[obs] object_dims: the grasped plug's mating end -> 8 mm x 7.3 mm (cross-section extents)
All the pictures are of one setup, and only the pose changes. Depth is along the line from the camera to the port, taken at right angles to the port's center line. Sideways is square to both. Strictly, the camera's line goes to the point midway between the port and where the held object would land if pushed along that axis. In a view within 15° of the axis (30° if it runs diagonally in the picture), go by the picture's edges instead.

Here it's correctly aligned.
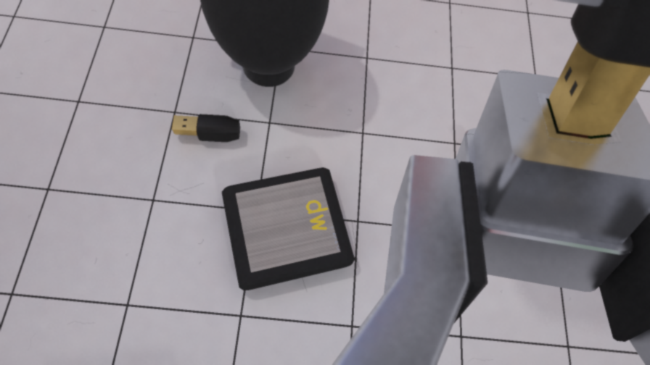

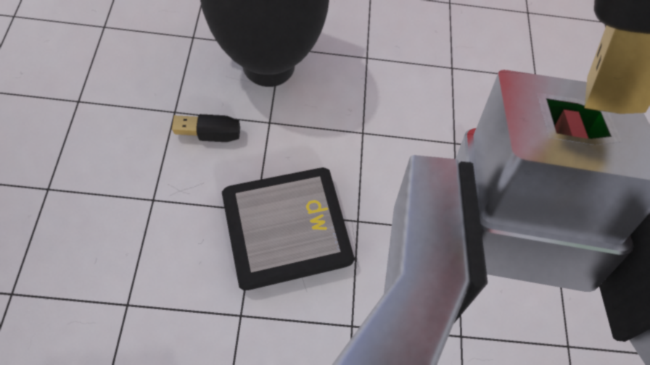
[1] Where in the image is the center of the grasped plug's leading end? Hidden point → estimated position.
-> [614, 97]

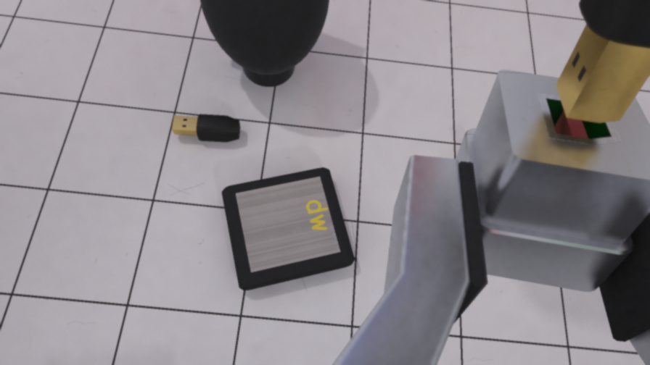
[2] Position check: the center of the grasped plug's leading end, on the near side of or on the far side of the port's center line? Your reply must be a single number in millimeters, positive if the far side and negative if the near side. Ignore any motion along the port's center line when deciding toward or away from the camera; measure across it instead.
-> 0.0
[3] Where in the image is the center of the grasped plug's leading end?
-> [586, 106]

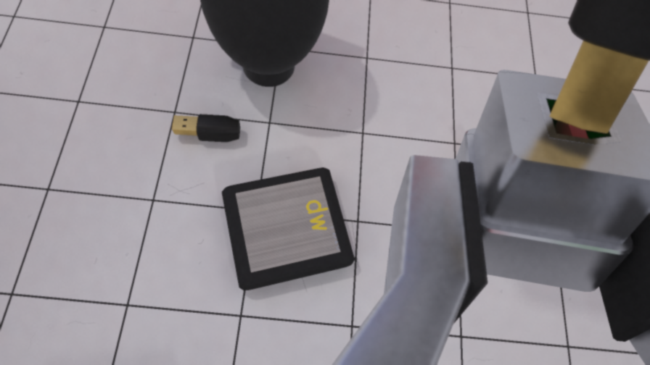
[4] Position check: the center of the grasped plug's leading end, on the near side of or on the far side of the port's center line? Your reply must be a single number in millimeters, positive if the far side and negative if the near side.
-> -1.6
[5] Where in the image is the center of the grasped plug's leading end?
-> [584, 114]

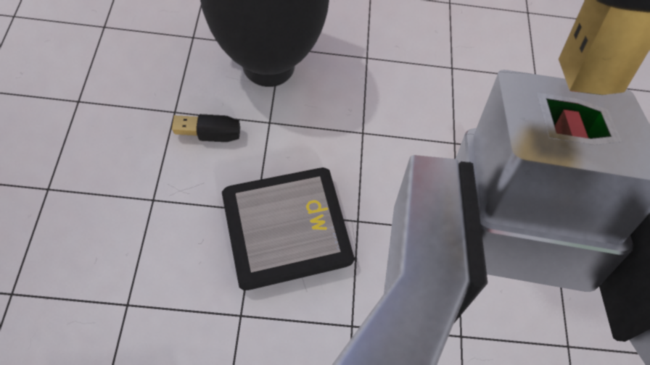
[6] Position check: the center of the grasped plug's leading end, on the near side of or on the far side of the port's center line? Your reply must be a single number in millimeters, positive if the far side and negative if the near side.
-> 0.9
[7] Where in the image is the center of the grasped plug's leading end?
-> [590, 78]

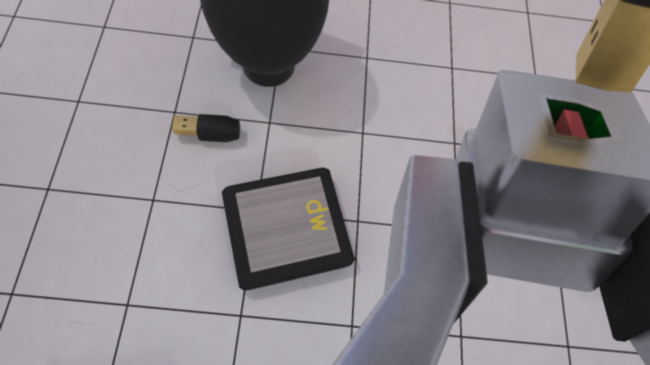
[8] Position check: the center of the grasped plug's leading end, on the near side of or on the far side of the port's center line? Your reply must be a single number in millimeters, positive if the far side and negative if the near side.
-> 3.8
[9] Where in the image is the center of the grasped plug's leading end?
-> [601, 76]

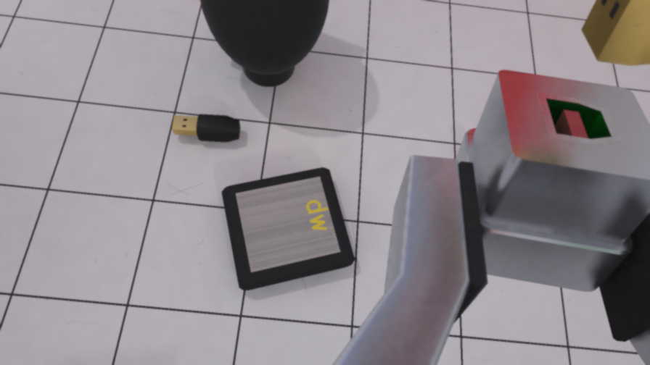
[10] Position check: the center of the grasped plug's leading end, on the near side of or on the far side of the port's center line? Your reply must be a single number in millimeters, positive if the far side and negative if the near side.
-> 1.3
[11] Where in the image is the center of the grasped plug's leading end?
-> [616, 49]

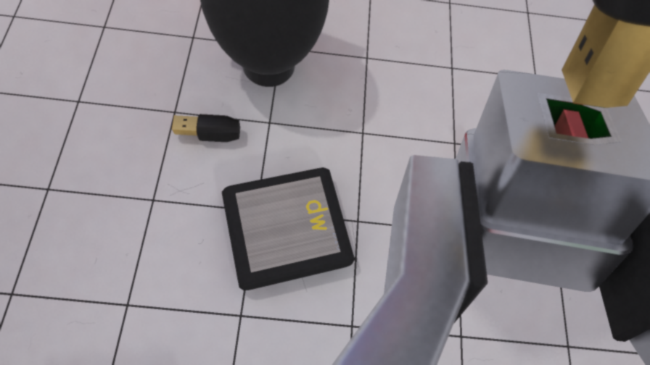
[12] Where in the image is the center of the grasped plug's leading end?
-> [593, 91]
